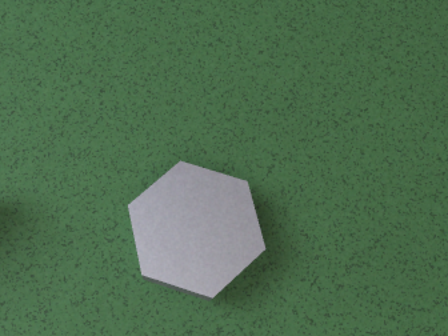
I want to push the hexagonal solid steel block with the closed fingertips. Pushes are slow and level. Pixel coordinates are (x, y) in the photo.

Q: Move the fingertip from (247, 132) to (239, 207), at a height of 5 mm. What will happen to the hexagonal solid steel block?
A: It slides, and turns clockwise by about 10° (seen from above).
